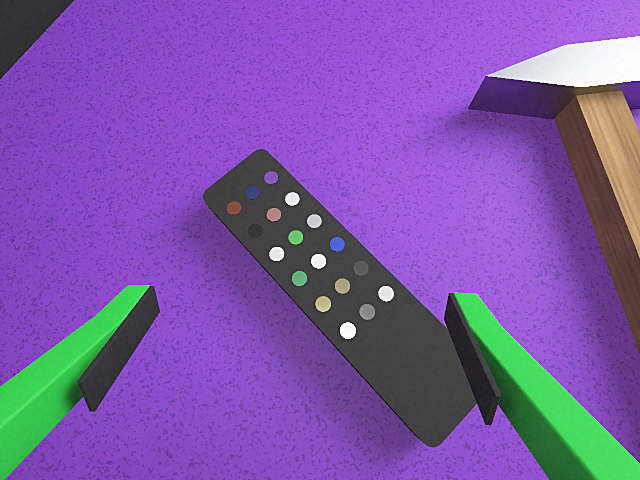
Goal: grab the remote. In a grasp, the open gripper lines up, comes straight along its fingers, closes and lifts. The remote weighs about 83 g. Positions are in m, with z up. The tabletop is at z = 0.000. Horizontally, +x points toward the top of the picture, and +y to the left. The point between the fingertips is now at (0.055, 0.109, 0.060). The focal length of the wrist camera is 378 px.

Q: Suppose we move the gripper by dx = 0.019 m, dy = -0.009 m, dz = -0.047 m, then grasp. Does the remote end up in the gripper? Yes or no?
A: No
